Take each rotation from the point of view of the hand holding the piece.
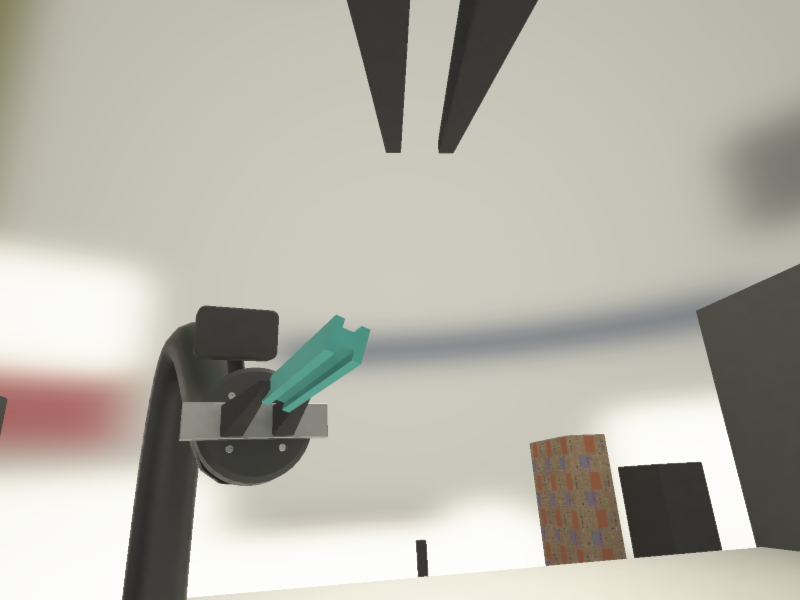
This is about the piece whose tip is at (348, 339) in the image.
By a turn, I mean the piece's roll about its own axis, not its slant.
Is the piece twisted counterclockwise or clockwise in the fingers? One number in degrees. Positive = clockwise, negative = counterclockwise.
-19
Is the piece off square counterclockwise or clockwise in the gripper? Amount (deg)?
19° counterclockwise
